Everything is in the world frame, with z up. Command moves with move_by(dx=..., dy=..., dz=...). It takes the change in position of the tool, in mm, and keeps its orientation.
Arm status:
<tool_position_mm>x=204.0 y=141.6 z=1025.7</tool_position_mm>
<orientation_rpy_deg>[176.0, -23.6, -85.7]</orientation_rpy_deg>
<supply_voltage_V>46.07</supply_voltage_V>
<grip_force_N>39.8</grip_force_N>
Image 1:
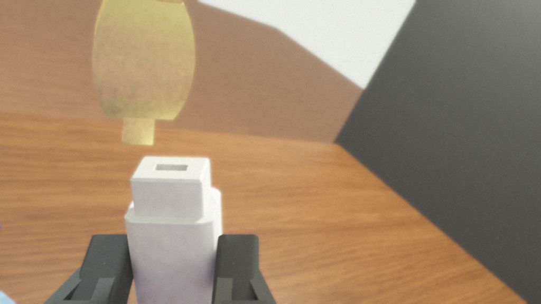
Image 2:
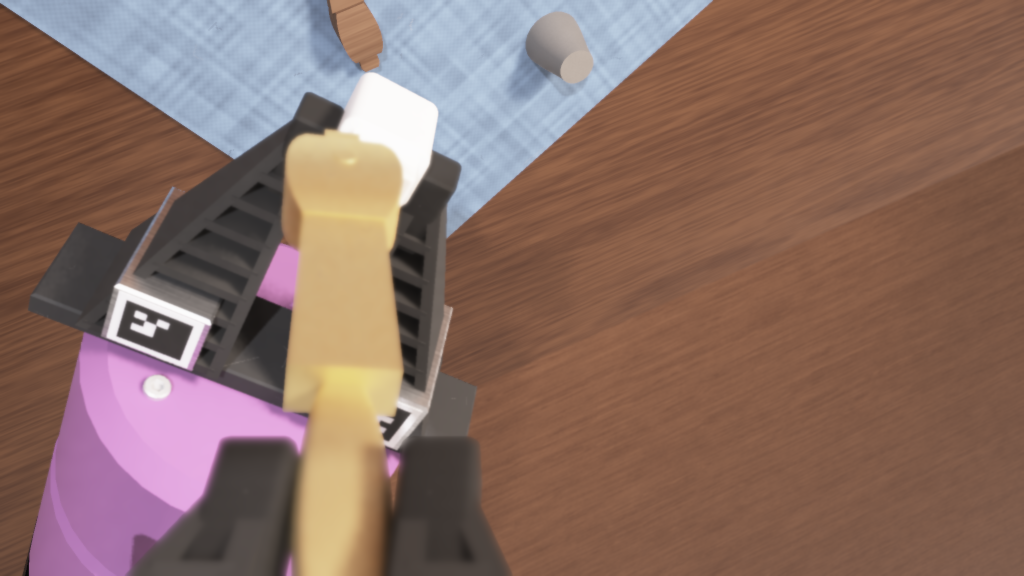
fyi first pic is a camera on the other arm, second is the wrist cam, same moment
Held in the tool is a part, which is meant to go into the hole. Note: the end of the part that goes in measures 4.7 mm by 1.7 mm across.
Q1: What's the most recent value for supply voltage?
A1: 46.07 V
